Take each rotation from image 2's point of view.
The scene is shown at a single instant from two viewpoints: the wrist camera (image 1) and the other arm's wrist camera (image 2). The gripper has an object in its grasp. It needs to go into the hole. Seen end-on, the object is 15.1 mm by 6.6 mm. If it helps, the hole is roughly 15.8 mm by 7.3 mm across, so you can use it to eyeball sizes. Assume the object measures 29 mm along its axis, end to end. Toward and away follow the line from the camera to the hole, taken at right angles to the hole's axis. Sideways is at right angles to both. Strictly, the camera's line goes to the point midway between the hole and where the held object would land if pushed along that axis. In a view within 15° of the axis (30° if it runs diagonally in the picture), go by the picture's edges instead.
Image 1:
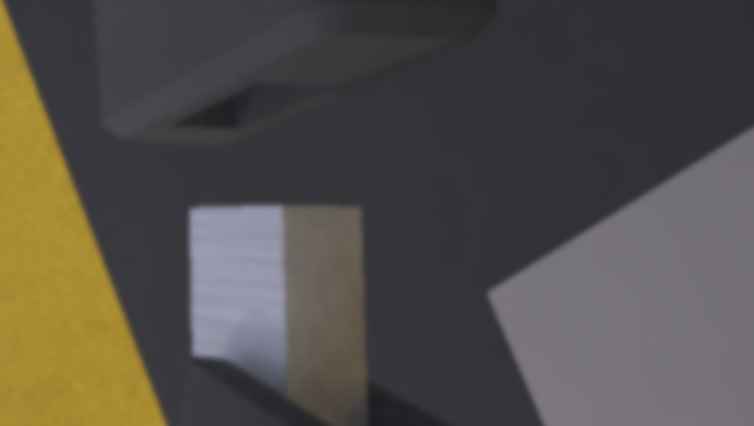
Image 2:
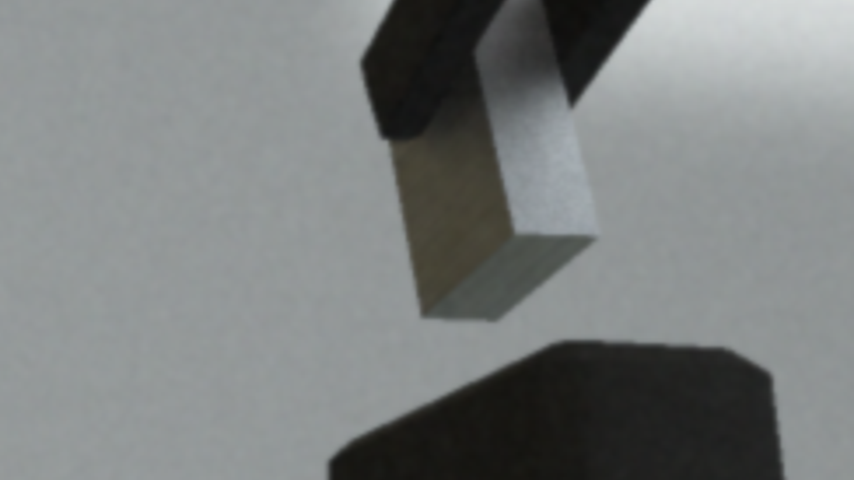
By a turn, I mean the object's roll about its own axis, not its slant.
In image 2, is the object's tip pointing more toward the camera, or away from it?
toward
